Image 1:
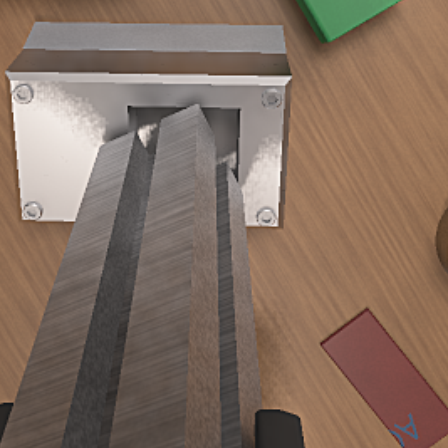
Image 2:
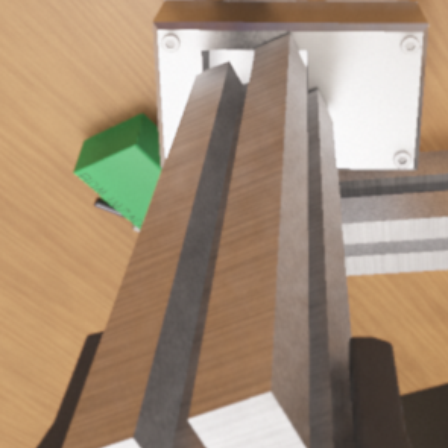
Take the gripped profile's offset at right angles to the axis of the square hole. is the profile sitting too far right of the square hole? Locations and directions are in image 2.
yes
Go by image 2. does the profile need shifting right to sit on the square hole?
no
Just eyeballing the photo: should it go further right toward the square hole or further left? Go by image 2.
It should go further left.
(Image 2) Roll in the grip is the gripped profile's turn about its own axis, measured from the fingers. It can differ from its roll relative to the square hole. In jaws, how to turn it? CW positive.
+26°
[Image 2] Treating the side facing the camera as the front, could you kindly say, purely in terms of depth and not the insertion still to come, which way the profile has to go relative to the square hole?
Toward the back
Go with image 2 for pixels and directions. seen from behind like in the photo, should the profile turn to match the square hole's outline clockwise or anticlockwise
clockwise
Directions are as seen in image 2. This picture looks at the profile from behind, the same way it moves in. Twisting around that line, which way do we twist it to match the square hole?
Clockwise.
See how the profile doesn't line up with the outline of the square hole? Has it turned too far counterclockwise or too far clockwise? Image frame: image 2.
counterclockwise
